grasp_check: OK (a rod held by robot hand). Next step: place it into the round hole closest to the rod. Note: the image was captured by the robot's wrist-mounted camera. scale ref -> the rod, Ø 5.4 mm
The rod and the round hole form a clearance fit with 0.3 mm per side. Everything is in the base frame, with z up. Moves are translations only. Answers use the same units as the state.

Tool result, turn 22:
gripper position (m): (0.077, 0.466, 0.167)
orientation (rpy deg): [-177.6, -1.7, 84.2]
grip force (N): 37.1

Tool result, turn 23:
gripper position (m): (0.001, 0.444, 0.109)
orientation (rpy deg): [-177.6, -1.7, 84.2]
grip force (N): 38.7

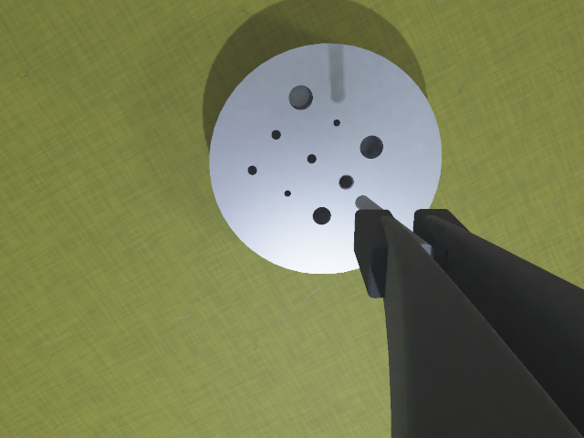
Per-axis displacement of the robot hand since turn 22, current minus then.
(-0.076, -0.022, -0.058)
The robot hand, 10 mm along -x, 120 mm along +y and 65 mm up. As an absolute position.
(-0.009, 0.564, 0.174)
